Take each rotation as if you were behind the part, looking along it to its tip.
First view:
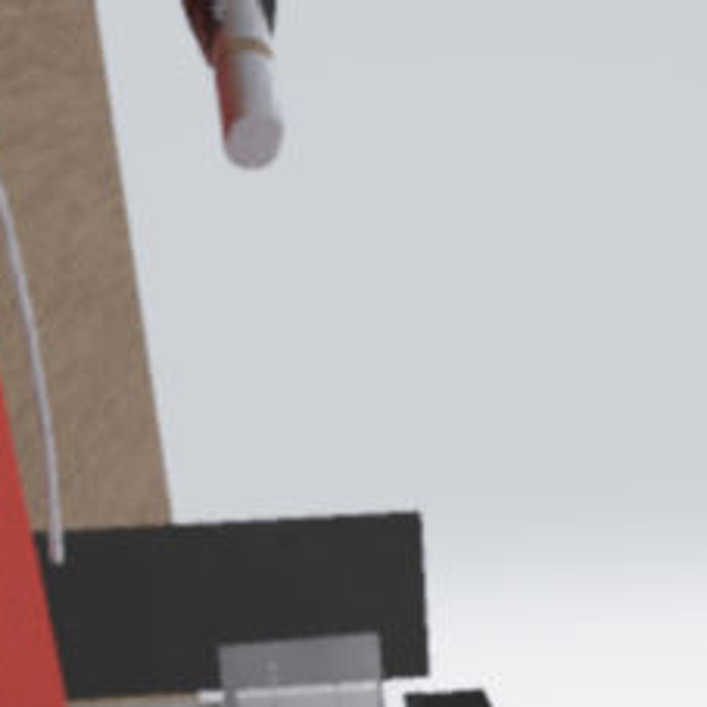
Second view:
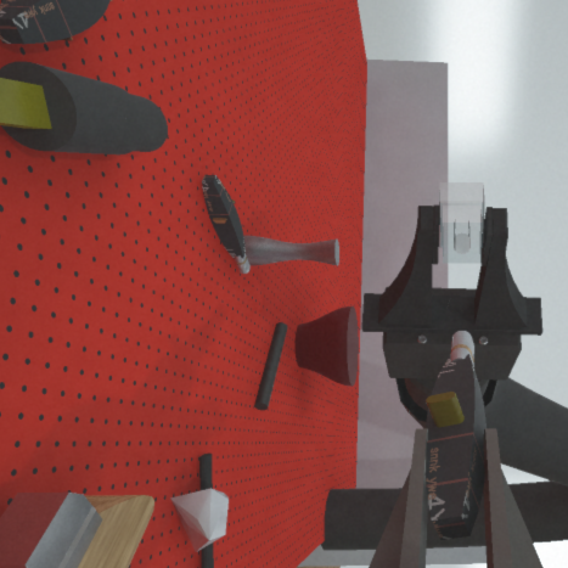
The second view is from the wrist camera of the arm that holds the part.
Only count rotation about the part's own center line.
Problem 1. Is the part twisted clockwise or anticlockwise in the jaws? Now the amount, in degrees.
anticlockwise, 16°

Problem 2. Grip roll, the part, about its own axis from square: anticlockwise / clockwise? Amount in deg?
anticlockwise, 16°

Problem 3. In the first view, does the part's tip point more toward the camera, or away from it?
toward
